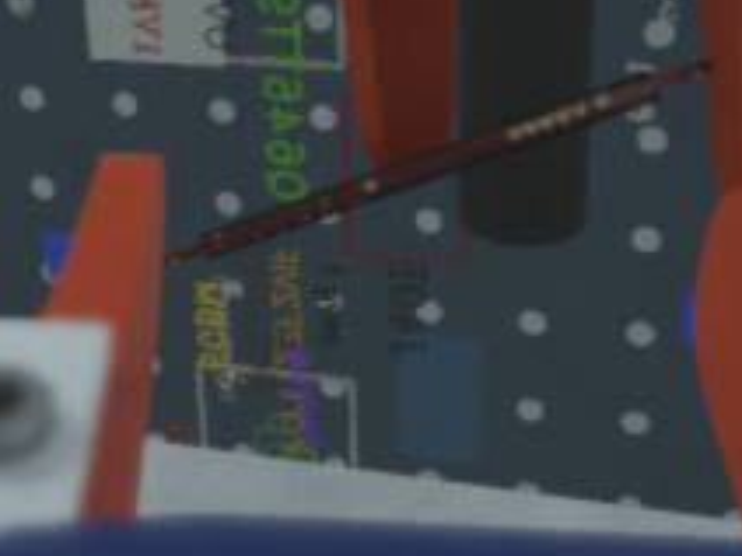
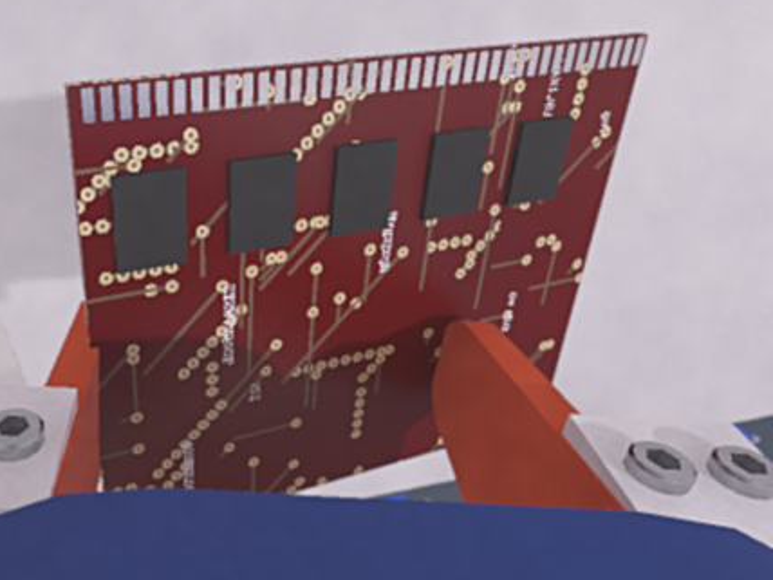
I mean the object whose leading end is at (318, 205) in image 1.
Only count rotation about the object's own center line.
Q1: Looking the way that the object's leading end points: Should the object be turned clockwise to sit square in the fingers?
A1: no

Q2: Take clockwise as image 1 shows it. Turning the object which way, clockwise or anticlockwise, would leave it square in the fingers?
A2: clockwise

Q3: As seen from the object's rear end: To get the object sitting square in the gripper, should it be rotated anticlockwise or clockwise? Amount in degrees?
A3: 20.7° anticlockwise
